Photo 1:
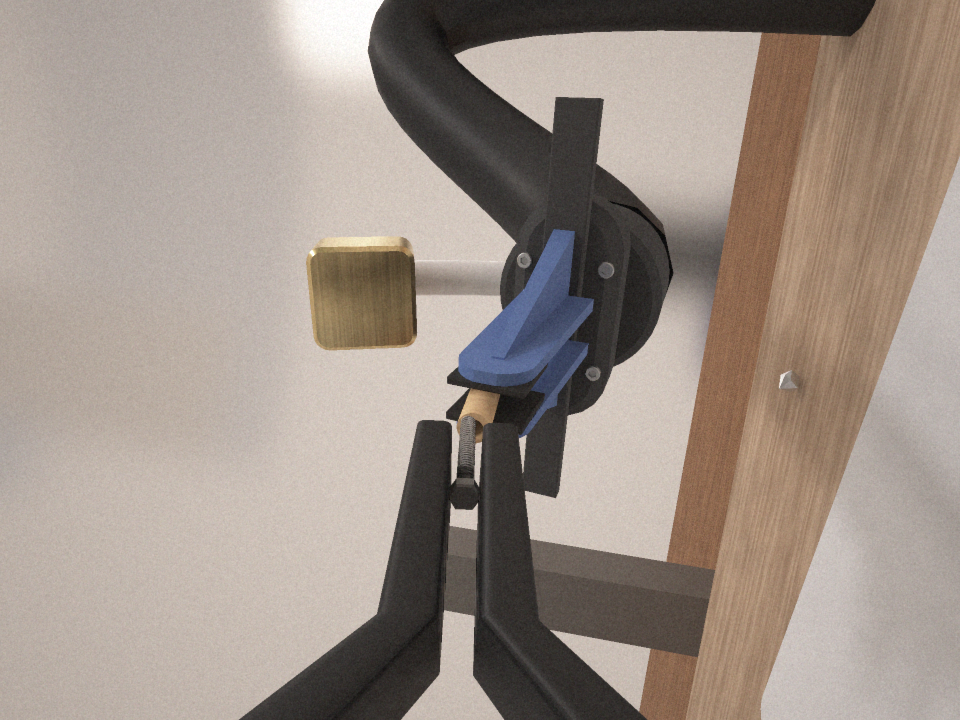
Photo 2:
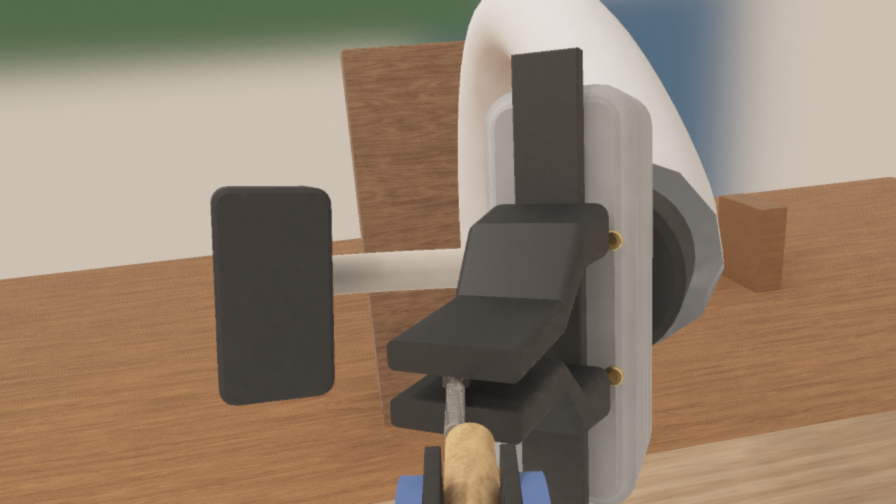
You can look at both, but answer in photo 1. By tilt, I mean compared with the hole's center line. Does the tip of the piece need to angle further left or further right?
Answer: Further right
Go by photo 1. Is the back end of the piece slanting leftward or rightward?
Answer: It slants rightward.
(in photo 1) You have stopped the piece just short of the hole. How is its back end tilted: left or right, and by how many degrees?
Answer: Right, 7.8°
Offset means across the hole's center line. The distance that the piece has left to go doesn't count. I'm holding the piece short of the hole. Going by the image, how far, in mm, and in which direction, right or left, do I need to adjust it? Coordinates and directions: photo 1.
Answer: 1 mm, right
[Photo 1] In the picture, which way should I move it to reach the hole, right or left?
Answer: right
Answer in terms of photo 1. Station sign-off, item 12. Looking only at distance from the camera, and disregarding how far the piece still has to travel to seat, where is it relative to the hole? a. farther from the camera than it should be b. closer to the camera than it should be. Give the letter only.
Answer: b
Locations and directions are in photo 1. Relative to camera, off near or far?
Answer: Near
